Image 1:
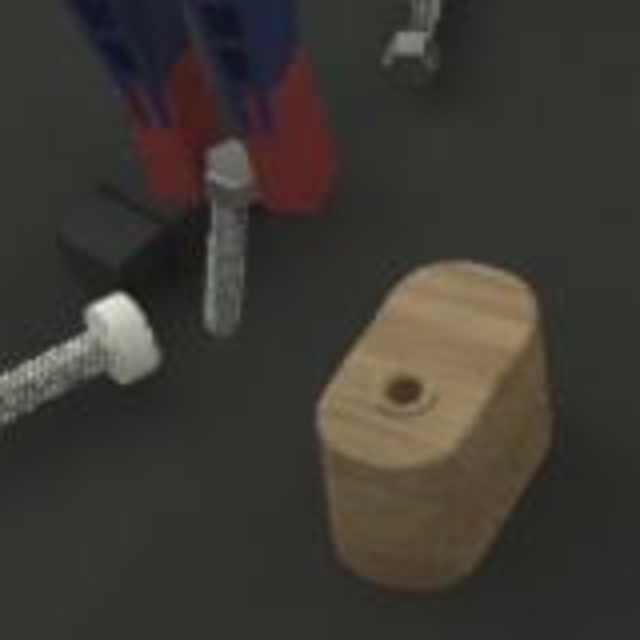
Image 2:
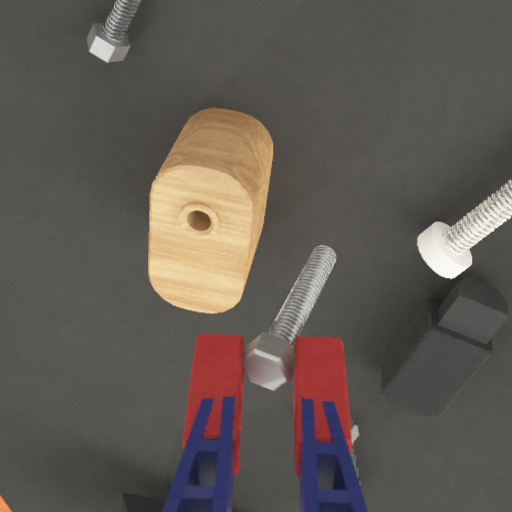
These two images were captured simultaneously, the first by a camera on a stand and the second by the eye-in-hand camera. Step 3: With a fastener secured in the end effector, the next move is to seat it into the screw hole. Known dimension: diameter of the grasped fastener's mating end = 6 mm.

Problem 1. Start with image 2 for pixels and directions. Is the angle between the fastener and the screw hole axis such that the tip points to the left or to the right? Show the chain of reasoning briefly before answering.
Tip at (324, 254)
30 mm back along its center line: (281, 338)
If it were straight, that would be at (308, 345)
The difference has a component of 28.0 px to the left
At about 4.91 px/mm, that's 28.0 / 4.91 = 5.7 mm
Its tail end leans asin(5.7 / 30) = 11° that way, so its tip points to the right
Final answer: Right

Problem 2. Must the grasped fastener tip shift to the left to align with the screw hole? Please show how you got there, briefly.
Tip at (324, 254), screw hole at (198, 223)
Gap along the axis ≈ 6.1 mm
Pushed straight in, it lands at (327, 239)
Its miss has a component of 128.7 px to the right
Scale that way ≈ 4.06 px/mm
Offset = 128.7 / 4.06 = 31.7 mm
Final answer: Yes
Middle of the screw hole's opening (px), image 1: (404, 387)
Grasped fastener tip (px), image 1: (221, 321)
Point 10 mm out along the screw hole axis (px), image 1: (398, 345)
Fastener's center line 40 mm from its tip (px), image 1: (234, 161)
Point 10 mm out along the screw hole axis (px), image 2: (187, 247)
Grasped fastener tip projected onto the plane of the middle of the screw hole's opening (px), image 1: (225, 346)

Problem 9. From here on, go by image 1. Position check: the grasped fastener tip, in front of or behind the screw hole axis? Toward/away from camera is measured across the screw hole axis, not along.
Behind
